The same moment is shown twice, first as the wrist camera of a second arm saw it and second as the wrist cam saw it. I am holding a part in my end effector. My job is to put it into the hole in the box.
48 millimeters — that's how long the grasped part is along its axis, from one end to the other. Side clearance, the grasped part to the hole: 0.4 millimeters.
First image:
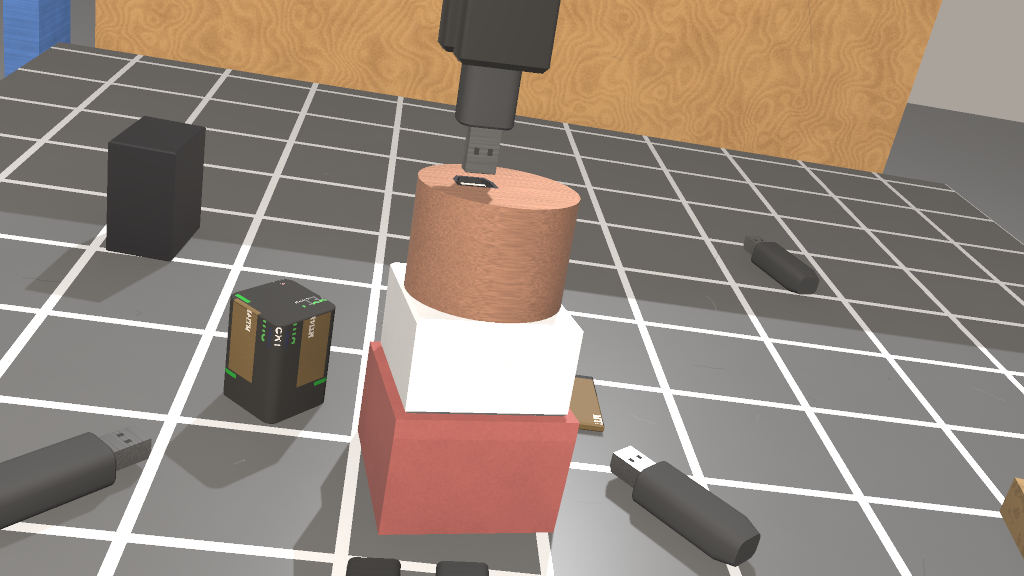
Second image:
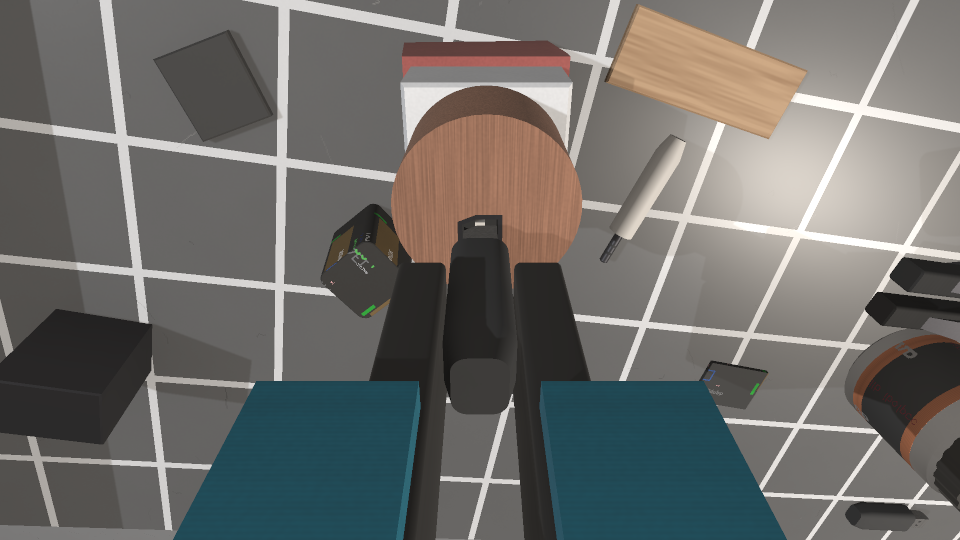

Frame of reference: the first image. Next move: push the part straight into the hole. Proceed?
Yes. It's lined up and straight, so push it straight in.
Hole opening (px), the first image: [474, 181]
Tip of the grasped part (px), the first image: [476, 170]
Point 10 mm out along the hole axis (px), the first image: [479, 143]
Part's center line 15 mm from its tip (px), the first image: [485, 112]
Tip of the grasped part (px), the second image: [479, 241]
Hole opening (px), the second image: [480, 236]
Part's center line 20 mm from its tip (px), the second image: [479, 288]
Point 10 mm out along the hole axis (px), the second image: [479, 257]
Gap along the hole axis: 3 mm
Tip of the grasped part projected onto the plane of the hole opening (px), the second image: [480, 235]
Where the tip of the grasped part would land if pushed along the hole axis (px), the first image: [475, 181]
